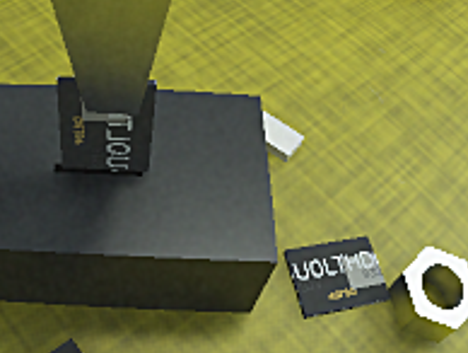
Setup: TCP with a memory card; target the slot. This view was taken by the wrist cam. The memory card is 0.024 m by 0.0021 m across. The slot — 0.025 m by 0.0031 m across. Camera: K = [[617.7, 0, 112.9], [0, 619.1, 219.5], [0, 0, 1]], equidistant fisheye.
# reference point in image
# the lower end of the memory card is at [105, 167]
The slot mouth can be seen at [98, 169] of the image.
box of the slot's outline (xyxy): [53, 163, 143, 176]
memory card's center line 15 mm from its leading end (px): [106, 129]
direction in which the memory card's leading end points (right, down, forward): [-0.02, 0.59, 0.81]
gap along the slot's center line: 1.2 mm
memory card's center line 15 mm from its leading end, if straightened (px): [105, 133]
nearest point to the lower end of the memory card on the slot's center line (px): [98, 167]
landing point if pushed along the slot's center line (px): [105, 169]
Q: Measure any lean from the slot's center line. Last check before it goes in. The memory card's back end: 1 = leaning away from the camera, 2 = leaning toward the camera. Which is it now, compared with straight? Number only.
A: 1
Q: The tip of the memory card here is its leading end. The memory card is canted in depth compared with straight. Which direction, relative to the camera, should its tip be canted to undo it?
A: Away from the camera
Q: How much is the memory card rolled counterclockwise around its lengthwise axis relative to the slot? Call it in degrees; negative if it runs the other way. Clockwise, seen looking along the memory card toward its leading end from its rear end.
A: 0
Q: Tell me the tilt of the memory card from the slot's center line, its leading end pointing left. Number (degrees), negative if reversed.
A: 1
